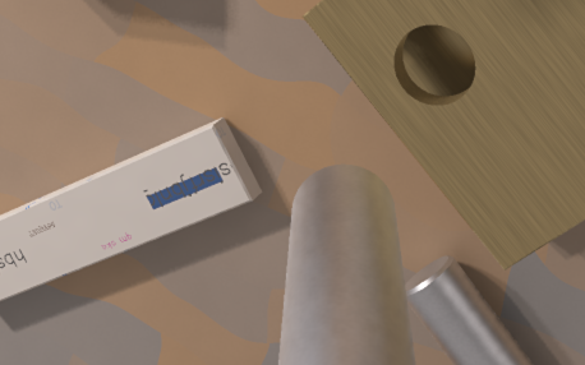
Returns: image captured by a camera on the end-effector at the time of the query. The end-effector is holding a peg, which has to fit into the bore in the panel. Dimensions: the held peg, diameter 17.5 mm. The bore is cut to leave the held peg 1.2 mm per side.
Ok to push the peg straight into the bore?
Not yet. Tilt the peg's rear end 19.2 deg left, pivoting on its tip. Shift the peg 6.6 mm left and 0.9 mm up in the image. Then guide it straight in.

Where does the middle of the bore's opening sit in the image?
[434, 65]

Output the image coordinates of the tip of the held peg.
[343, 210]

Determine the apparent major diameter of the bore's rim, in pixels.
84

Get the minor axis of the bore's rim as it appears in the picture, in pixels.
78

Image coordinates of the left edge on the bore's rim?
[393, 61]

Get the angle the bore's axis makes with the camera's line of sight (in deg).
21.6

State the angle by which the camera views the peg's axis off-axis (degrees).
21.7

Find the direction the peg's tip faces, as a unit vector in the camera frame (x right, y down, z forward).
[0.00, -0.28, 0.96]

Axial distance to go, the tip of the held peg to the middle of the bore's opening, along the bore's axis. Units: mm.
86.0 mm

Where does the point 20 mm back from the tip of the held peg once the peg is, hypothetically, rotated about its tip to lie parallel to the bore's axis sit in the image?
[301, 259]

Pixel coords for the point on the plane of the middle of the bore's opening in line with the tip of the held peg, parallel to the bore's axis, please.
[461, 71]
